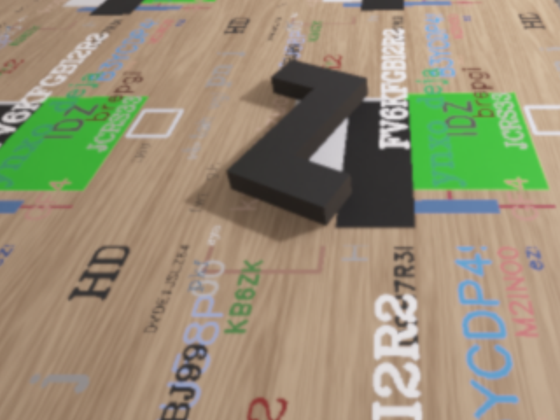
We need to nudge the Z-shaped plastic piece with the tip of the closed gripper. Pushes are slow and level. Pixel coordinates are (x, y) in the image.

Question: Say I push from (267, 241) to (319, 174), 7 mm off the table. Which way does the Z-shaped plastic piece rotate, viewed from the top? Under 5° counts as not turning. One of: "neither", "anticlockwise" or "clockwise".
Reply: anticlockwise
